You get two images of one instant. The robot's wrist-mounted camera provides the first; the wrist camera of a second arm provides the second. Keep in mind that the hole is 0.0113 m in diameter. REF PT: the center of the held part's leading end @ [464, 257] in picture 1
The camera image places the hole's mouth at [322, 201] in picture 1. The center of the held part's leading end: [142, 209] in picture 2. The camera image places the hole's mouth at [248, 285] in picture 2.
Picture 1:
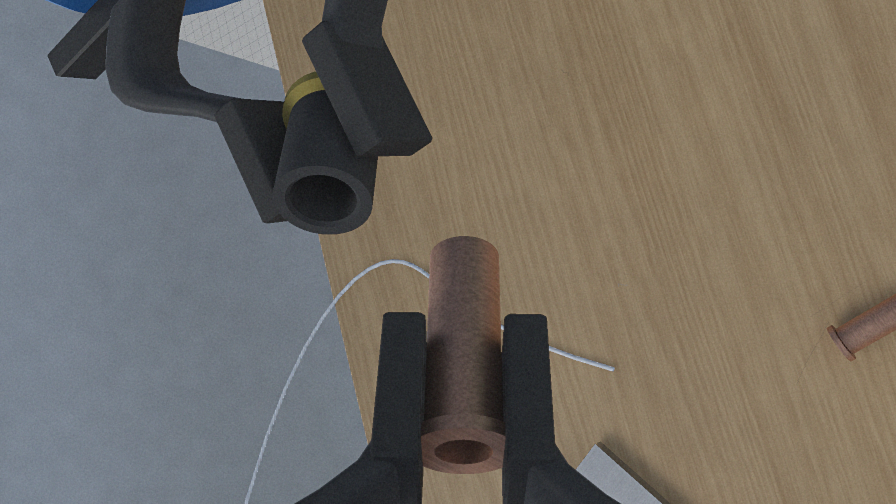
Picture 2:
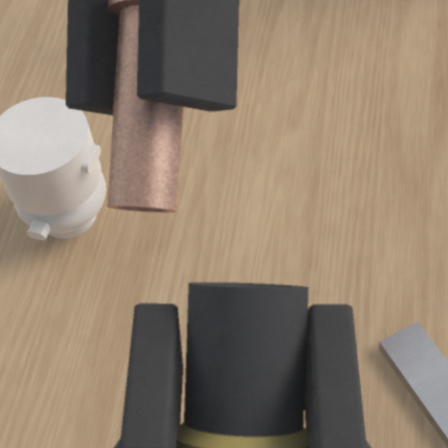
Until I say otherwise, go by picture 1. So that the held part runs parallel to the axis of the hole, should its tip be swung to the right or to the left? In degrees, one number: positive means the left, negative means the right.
-1
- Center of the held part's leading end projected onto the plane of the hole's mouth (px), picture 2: [139, 276]
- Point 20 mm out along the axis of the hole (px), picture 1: [307, 296]
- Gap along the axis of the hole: 11 mm
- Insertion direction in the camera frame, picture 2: [-0.03, 1.00, -0.01]
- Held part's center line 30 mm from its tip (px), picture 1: [463, 429]
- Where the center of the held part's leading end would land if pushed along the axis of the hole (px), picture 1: [465, 208]
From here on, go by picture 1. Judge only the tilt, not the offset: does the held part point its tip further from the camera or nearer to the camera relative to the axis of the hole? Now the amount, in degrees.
Nearer, 3 degrees
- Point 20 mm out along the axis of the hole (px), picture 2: [253, 140]
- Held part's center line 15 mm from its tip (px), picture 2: [148, 115]
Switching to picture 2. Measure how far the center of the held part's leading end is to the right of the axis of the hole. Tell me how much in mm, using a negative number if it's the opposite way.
-16
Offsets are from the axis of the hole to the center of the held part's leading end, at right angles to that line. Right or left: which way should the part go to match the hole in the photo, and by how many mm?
Right, 16 mm
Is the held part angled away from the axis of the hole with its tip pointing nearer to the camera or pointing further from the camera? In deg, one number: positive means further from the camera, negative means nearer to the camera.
-2
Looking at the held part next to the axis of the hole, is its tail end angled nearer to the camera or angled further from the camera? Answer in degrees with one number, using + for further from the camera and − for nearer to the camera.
+2
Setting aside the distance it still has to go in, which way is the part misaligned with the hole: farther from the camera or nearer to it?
Farther
